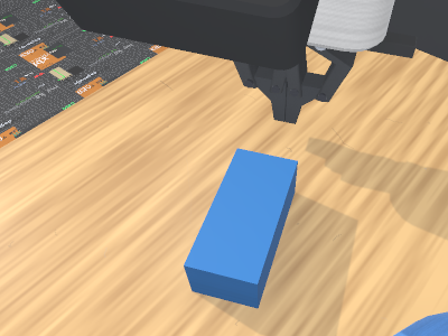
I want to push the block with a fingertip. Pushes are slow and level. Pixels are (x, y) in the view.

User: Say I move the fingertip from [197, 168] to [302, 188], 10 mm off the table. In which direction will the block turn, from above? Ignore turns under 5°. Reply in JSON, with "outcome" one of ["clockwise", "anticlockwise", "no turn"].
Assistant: {"outcome": "clockwise"}
